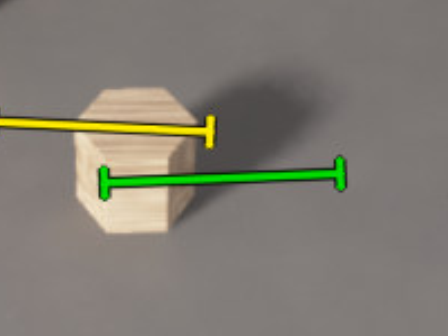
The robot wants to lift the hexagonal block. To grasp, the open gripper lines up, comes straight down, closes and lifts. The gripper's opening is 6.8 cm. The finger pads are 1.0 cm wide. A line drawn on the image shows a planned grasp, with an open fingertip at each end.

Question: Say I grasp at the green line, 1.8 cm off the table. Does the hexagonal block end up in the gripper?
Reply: No
